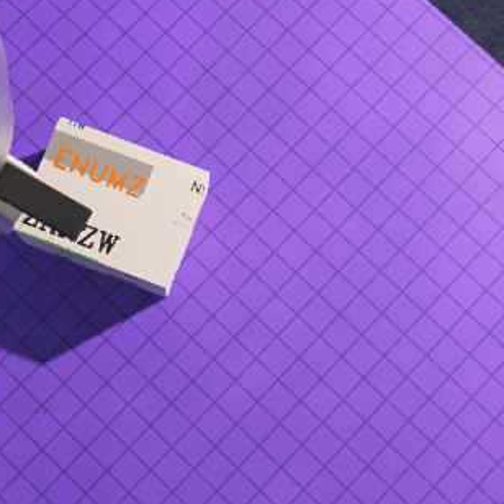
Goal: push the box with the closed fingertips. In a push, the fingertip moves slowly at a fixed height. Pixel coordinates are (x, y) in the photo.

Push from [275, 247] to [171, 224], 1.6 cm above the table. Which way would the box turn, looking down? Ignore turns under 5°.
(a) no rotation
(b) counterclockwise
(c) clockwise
a
